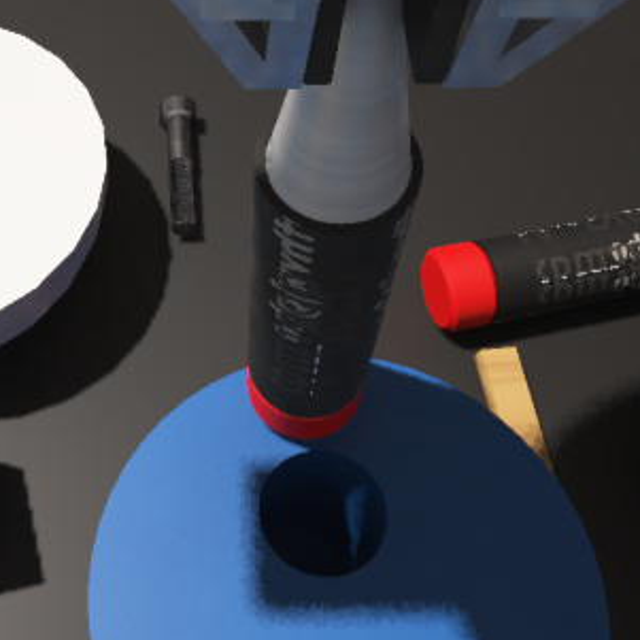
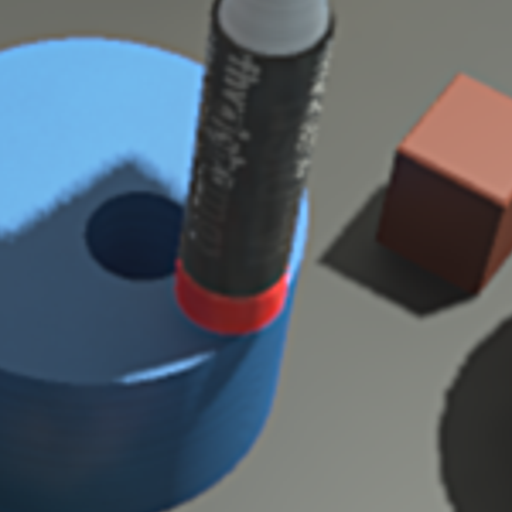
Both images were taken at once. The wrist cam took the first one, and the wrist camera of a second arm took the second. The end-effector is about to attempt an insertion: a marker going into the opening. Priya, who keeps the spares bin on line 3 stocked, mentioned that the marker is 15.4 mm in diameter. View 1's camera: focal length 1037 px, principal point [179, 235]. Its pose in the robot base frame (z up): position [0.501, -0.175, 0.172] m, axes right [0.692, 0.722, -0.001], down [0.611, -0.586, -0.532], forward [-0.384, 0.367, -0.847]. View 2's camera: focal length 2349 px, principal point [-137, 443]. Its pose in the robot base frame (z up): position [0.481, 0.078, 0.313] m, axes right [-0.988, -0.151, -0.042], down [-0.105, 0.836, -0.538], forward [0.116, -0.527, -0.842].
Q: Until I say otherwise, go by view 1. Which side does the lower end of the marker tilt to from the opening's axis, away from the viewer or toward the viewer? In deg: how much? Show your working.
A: Lower end at [303, 387]
50 mm back along its center line: [333, 188]
If it were straight, that would be at [356, 174]
The difference has a component of 18.6 px toward the viewer
At about 8.53 px/mm, that's 18.6 / 8.53 = 2.2 mm
Its top leans asin(2.2 / 50) = 3° that way, so its lower end points away from the viewer
=> away, 3°
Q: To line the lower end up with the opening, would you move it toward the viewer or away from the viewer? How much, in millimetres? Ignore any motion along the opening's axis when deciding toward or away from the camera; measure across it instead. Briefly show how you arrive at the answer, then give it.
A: View 1: lower end at [303, 387], opening at [322, 511]
View 2: lower end at [228, 295], opening at [141, 235]
Let g be the gap along the axis, d the offset away from view 1's camera, and s the offset to the right in view 1
s ≈ -7.1 mm
In view 1 it looks 14.3 mm out along the axis: 0.32 g + 0.94 d + 0.08 s = 14.3
In view 2 it looks -7.4 mm out along the axis: 0.61 g - 0.71 d - 0.34 s = -7.4
Solving: g = 1.7 mm, d = 15.3 mm
=> toward, 15.3 mm
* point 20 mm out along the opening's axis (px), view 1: [343, 457]
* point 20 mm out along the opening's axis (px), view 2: [149, 147]
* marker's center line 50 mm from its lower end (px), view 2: [269, 41]
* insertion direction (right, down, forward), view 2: [0.04, 0.54, 0.84]
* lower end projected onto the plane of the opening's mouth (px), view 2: [227, 302]
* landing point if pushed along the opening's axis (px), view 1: [302, 392]
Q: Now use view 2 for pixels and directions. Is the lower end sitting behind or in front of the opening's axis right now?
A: in front
